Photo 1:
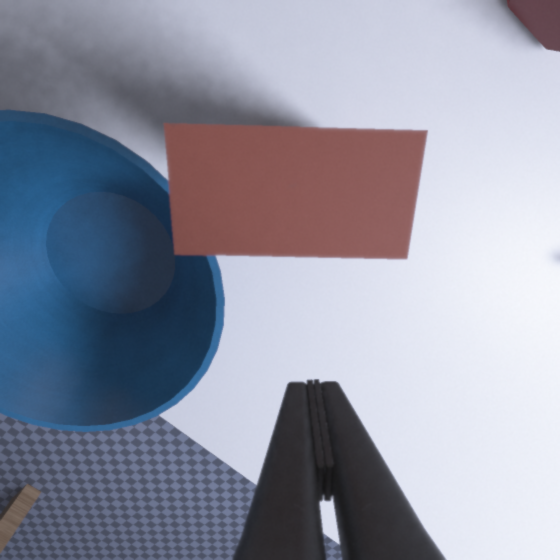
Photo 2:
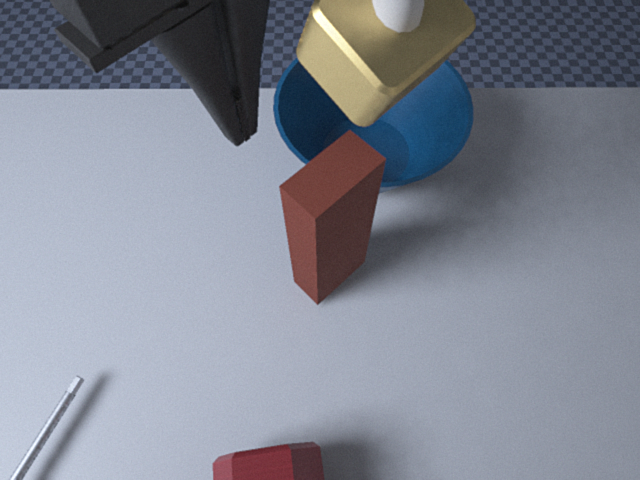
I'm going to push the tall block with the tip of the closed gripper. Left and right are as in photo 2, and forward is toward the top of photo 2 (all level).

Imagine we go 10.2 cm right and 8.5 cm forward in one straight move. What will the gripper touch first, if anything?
Nothing
